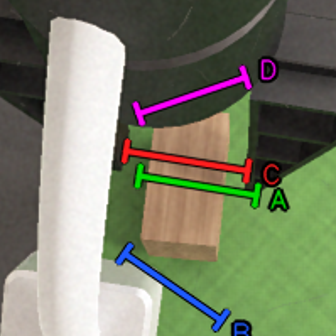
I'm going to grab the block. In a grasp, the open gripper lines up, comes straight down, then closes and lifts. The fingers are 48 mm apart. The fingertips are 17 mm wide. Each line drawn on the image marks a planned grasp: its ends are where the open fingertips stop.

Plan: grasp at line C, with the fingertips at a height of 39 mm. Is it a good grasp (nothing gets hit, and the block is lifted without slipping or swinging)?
No.
